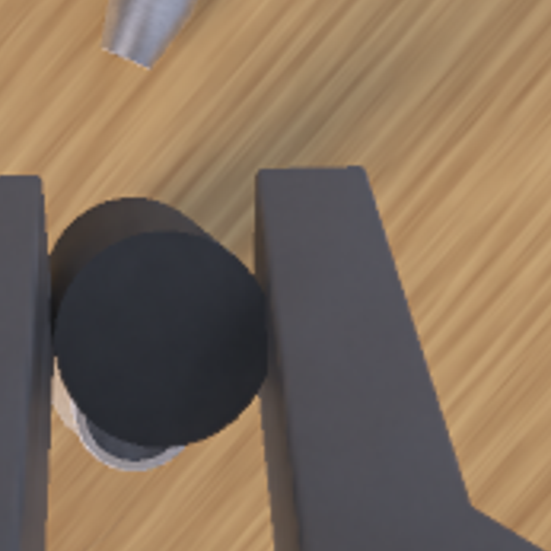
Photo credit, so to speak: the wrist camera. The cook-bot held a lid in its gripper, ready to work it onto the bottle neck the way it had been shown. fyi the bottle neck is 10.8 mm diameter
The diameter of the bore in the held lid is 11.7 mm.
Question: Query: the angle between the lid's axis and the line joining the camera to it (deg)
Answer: 8.8
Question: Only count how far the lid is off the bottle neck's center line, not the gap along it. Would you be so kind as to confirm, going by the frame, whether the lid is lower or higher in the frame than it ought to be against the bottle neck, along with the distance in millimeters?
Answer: Higher, 11.5 mm
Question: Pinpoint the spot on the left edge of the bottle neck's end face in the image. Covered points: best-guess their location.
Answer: x=73, y=412
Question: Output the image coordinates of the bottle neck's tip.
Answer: x=136, y=411
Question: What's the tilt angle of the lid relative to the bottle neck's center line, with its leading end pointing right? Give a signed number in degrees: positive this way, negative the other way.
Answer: 0.5
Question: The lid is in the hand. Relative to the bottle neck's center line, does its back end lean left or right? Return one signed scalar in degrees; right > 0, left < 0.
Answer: -0.5
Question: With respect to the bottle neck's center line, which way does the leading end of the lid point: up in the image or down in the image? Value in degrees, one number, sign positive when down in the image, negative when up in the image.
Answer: 0.3
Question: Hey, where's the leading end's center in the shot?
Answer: x=131, y=283
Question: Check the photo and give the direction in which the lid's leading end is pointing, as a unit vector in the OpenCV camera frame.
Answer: [-0.11, -0.13, 0.99]
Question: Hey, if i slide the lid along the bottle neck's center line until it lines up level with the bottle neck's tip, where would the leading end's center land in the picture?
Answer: x=128, y=278
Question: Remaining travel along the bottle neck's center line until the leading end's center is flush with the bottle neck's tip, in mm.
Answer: Hard to tell when looking along the axis: roughly 0 to 5 mm. A look from the side would settle it.
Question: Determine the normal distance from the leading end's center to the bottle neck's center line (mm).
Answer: 11.6
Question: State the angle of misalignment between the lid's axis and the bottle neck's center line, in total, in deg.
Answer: 0.6
